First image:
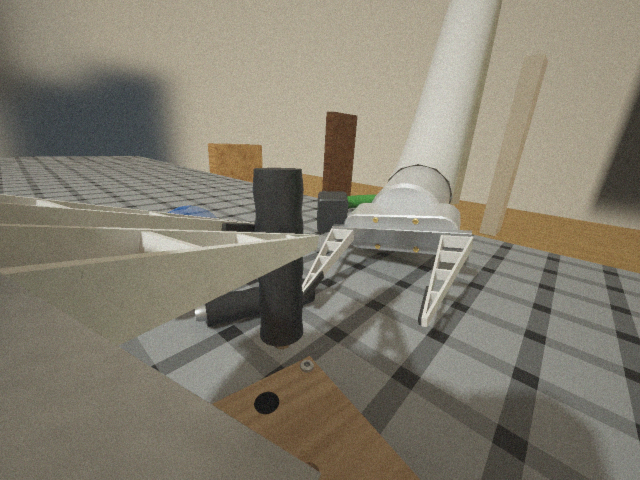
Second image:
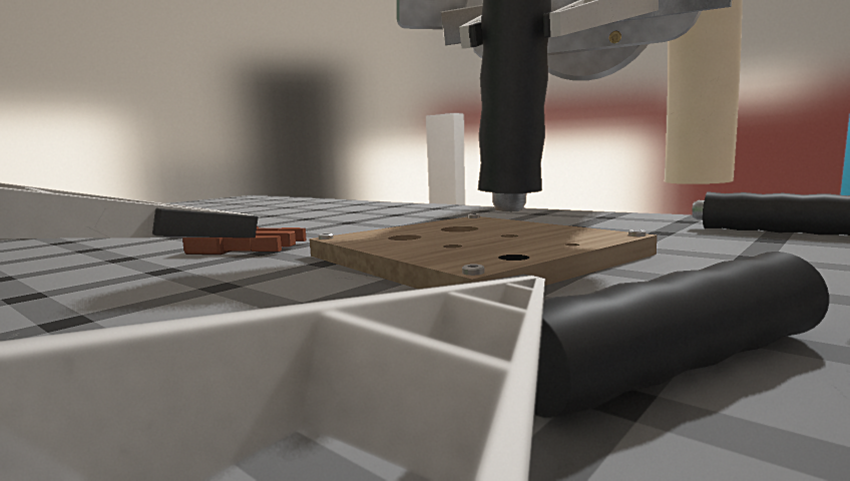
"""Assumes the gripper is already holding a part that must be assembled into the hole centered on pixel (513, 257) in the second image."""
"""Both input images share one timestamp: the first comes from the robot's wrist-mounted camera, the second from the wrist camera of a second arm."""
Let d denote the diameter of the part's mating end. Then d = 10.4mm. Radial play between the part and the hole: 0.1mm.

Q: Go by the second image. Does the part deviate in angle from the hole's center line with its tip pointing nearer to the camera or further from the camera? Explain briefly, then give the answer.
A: If it were straight, the part would be seen about 84° from end-on
It's seen about 81° from end-on
Its rear end leans 84 - 81 = 3° nearer to the camera, so its tip points further from the camera
Answer: further
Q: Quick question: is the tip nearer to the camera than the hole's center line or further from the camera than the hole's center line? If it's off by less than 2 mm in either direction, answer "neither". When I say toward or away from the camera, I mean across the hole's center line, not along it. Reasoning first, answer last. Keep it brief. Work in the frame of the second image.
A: The second image: tip at (508, 209), hole at (513, 257)
The first image: tip at (282, 343), hole at (266, 402)
Let g be the gap along the axis, d the offset away from the second image's camera, and s the offset to the right in the second image
s ≈ -1.5 mm
In the second image it looks 14.5 mm out along the axis: 0.98 g + 0.2 d = 14.5
In the first image it looks 22.3 mm out along the axis: 0.64 g - 0.72 d + 0.29 s = 22.3
Solving: g = 18.0 mm, d = -15.6 mm
Answer: nearer
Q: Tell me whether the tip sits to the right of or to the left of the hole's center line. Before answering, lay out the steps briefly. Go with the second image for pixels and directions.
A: Tip at (508, 209), hole at (513, 257)
Gap along the axis ≈ 18.1 mm
Pushed straight in, it lands at (509, 267)
Its miss has a component of 4.7 px to the left
Scale that way ≈ 3.13 px/mm
Offset = 4.7 / 3.13 = 1.5 mm
Answer: left
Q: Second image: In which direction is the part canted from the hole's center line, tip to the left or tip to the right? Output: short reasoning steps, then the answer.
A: Tip at (508, 209)
50 mm back along its center line: (515, 32)
If it were straight, that would be at (507, 34)
The difference has a component of 7.7 px to the right
At about 3.6 px/mm, that's 7.7 / 3.6 = 2.1 mm
Its rear end leans asin(2.1 / 50) = 2° that way, so its tip points to the left
Answer: left
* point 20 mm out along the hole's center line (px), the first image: (266, 365)
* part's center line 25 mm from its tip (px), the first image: (281, 294)
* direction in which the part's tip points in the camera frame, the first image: [-0.02, 0.96, 0.28]
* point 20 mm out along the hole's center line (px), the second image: (513, 198)
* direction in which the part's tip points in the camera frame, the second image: [0.00, 0.97, 0.23]
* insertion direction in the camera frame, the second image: [0.04, 0.98, 0.19]
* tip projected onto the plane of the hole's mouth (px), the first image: (281, 374)
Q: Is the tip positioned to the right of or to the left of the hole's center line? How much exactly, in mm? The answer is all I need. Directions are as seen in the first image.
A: 6.7 mm right
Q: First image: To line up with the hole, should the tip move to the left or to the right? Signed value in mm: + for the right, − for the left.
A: -6.7
